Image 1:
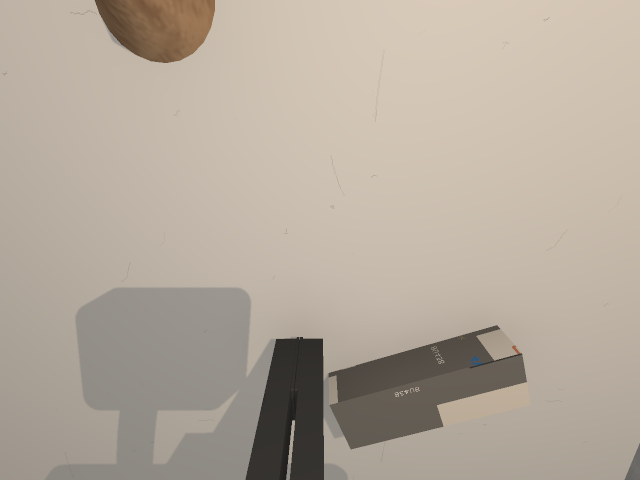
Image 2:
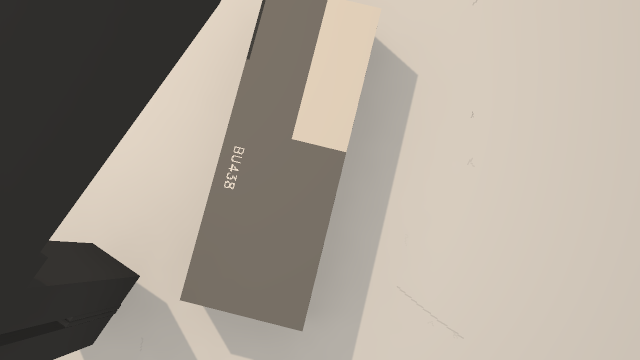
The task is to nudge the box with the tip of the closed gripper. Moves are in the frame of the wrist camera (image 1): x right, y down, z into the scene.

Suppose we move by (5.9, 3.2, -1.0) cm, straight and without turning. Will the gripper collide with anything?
Yes.

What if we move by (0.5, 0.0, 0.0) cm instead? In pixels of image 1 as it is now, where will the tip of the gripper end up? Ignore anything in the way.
(309, 350)

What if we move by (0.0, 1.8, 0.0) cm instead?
(300, 382)

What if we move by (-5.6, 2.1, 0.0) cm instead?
(199, 388)
